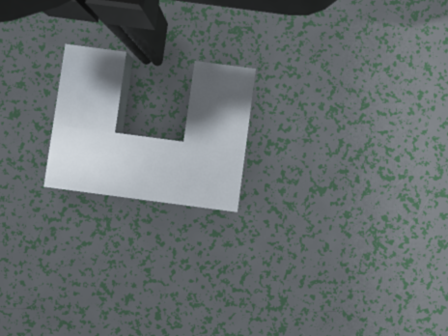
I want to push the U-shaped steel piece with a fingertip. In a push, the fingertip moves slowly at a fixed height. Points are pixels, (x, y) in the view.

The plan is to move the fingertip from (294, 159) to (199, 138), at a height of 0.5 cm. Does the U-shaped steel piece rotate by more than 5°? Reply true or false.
false
